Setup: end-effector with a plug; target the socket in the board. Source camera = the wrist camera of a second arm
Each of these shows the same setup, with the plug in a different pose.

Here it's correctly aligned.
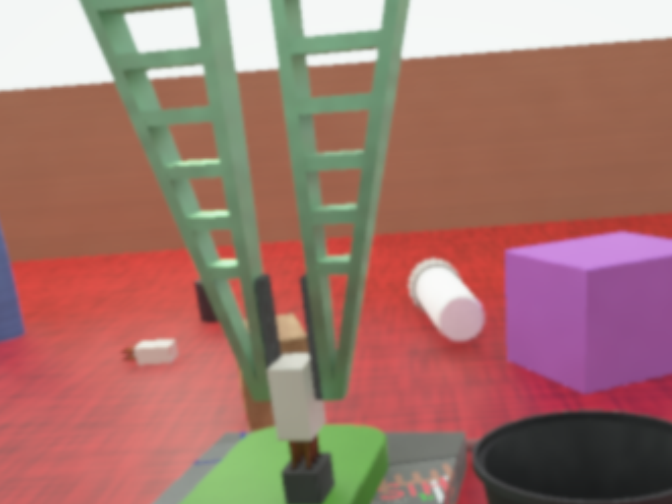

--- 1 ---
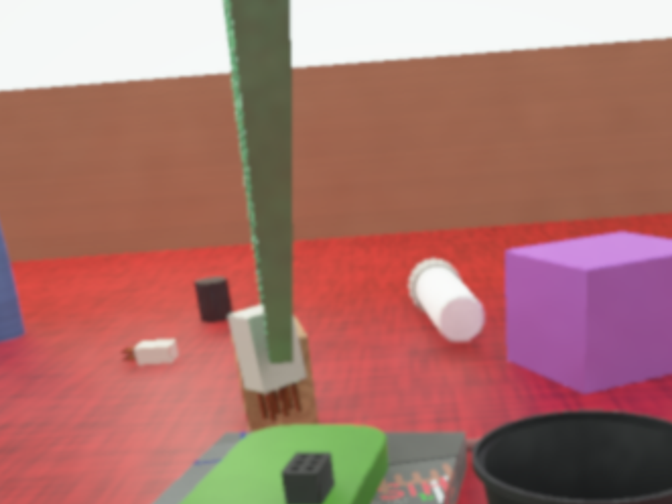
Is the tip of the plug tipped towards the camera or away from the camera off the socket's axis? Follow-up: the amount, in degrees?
towards, 1.6°
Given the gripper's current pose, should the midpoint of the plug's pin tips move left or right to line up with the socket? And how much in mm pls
right, 4 mm
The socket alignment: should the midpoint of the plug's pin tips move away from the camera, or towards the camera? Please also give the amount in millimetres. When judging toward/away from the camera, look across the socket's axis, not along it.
towards, 2 mm
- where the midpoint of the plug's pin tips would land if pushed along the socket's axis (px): (289, 461)

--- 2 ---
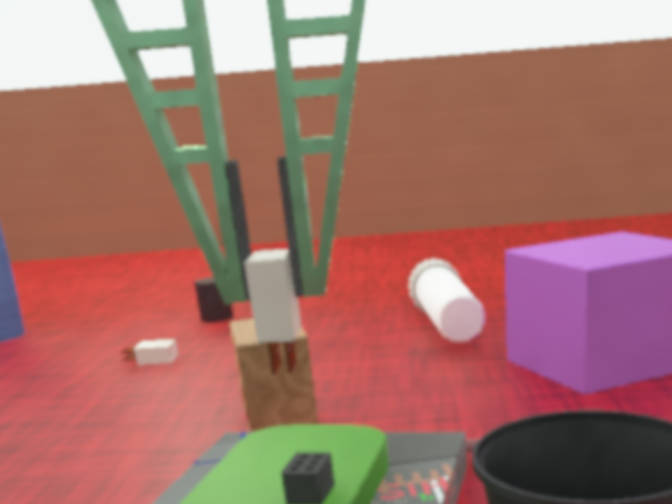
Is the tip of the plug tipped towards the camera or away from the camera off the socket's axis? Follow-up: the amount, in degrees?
0.0°
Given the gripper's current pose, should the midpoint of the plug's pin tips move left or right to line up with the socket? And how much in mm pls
right, 2 mm
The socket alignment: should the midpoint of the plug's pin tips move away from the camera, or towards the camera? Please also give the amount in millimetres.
away, 2 mm
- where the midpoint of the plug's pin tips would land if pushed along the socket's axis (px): (298, 466)

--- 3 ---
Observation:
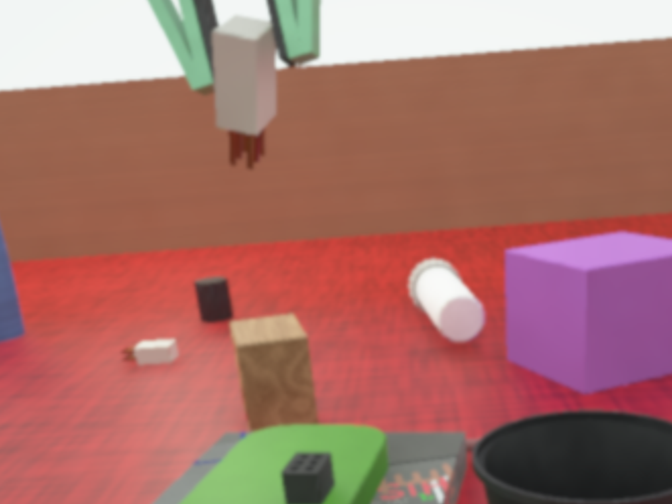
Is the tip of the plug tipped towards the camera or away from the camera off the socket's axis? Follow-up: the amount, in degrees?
away, 20.6°
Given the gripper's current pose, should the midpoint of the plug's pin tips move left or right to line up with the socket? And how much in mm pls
right, 3 mm
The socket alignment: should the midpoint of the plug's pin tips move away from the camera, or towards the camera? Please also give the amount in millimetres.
towards, 1 mm
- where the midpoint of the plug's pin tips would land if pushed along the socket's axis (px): (291, 462)
